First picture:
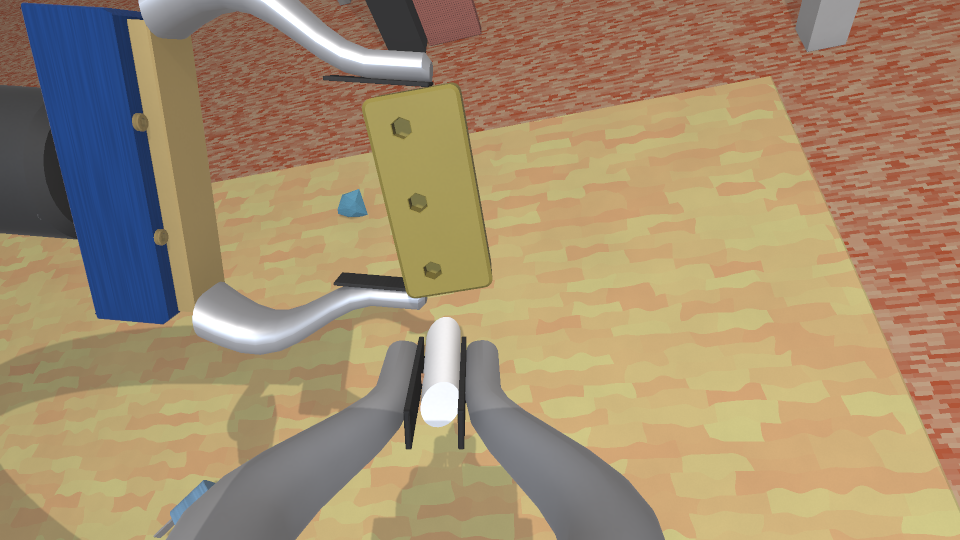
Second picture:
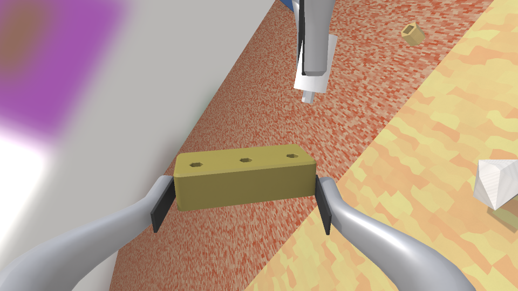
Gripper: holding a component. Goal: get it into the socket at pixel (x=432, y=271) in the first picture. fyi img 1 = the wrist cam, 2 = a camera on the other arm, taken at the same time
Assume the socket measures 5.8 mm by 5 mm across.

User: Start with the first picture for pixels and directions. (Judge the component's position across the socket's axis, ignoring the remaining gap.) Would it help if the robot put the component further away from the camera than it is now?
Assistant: No

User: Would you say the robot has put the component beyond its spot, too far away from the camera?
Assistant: Yes

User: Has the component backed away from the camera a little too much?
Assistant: Yes

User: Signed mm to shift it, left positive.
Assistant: 5.6 mm

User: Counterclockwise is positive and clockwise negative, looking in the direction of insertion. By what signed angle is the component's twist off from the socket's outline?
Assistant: -22°

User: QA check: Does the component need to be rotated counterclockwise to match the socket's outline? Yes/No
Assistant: Yes

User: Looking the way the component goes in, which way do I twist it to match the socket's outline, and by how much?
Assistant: Counterclockwise, 22°

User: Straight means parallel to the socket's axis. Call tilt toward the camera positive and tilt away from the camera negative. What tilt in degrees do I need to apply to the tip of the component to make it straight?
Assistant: -9°

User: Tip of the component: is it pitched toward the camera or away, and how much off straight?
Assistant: Toward, 9°

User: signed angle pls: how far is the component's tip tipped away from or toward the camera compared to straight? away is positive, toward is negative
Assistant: -9°

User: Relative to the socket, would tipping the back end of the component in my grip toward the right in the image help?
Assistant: No

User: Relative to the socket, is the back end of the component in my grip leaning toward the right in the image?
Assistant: Yes

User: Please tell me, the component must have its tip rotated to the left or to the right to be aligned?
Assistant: To the right.
